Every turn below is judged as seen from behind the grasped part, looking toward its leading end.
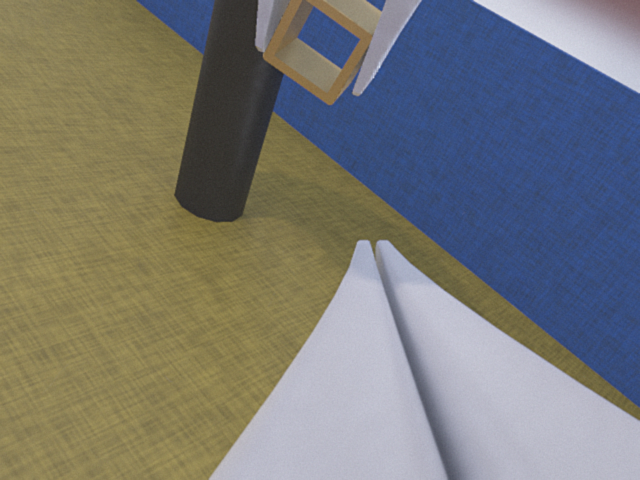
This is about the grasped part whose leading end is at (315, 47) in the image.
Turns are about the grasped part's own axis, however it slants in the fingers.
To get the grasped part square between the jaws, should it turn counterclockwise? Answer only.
No

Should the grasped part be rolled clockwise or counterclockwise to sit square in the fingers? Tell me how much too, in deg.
11.4 deg clockwise
